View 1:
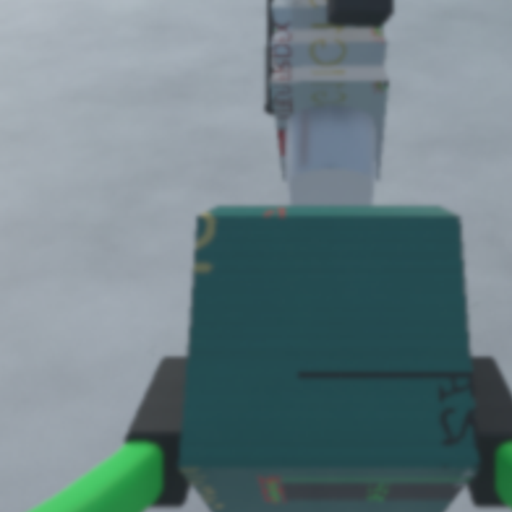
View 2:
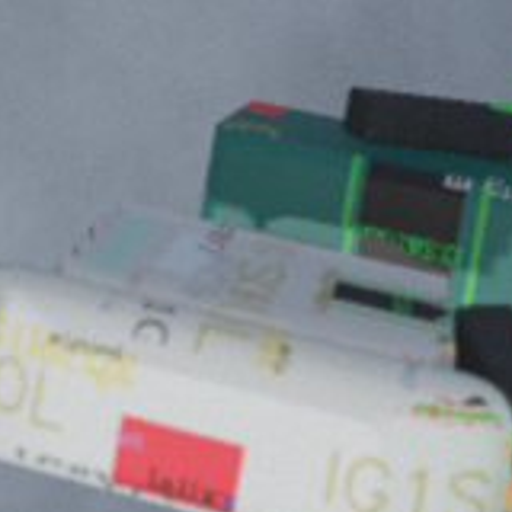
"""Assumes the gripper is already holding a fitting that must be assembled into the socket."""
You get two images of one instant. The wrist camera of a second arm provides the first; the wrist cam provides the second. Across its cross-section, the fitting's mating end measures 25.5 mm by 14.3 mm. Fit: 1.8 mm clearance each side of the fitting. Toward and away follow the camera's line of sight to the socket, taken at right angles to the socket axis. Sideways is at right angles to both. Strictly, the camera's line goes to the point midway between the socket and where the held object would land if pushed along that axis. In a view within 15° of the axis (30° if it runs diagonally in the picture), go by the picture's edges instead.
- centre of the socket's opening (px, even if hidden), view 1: [311, 270]
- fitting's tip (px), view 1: [331, 195]
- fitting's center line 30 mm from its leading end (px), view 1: [329, 34]
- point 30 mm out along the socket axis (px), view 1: [312, 94]
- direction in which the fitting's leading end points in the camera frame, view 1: [0.01, 0.87, -0.50]
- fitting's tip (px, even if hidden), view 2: [277, 283]
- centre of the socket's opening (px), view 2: [330, 288]
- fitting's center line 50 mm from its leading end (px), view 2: [210, 428]
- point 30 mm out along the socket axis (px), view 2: [298, 352]
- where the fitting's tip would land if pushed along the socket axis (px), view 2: [294, 257]
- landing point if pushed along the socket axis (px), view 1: [331, 282]
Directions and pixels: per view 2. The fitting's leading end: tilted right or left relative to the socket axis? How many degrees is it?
left, 2.5°
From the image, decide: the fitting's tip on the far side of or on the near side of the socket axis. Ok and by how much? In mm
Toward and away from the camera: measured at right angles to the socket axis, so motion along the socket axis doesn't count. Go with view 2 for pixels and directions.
near side, 1.0 mm
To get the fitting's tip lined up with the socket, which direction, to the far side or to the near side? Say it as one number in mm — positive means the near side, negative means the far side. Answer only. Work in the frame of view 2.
-1.0
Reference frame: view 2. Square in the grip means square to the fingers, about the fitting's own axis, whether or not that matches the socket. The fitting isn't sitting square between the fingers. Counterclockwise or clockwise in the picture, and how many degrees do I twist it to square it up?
Counterclockwise, 12.3°
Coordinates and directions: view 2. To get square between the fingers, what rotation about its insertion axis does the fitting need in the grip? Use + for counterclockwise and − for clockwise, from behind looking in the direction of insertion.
12.3°
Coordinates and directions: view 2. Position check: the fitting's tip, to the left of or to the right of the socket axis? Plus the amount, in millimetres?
left, 6.6 mm
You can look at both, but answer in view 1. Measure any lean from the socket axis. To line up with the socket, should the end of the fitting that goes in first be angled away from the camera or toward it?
toward
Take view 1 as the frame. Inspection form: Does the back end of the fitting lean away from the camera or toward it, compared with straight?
The back end leans 2.4° toward the camera.
